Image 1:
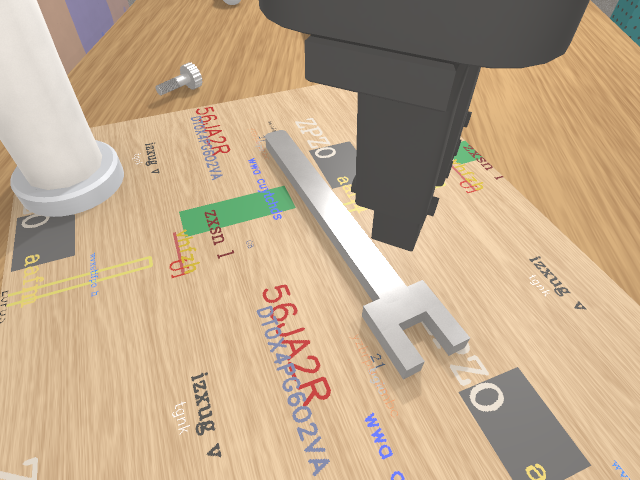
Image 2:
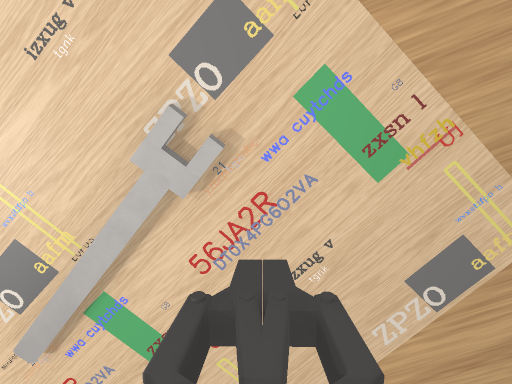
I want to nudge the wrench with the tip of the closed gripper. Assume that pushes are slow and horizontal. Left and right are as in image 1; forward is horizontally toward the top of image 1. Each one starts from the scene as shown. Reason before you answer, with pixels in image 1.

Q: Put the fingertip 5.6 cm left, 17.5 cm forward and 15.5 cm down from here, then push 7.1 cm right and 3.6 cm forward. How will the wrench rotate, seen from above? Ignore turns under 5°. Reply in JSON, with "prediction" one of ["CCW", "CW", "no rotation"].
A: Center of mass: (344, 232)
Path: (283, 202) to (362, 176)
Looking along the push, its line passes 5.4 cm left of the center of mass.
Pushing on the left turns it clockwise.
Answer: {"prediction": "CW"}

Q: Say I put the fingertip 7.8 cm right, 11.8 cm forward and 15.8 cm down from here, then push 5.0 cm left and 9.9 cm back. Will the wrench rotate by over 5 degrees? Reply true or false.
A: Center of mass: (344, 232)
Path: (449, 255) to (402, 376)
Looking along the push, its line passes 8.4 cm left of the center of mass.
Pushing on the left turns it clockwise.
Answer: true

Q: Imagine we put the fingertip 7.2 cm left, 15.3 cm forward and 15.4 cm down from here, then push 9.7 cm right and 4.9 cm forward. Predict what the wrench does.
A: Center of mass: (344, 232)
Path: (263, 220) to (374, 182)
Looking along the push, its line passes 4.1 cm left of the center of mass.
Pushing on the left turns it clockwise.
Answer: It slides, and turns clockwise by about 30° (seen from above).

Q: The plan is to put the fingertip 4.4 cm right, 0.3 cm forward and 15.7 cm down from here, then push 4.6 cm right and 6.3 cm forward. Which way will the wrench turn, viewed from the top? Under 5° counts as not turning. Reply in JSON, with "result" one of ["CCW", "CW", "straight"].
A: Center of mass: (344, 232)
Path: (433, 401) to (482, 312)
Looking along the push, its line passes 12.1 cm right of the center of mass.
Pushing on the right turns it counterclockwise.
Answer: {"result": "CCW"}

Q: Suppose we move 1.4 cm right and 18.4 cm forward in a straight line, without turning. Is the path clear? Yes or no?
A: Path of the gripper's tip: (400, 224) to (385, 7)
Height above the table: 16.3 cm to 16.3 cm
Nothing is in the way.
Answer: Yes
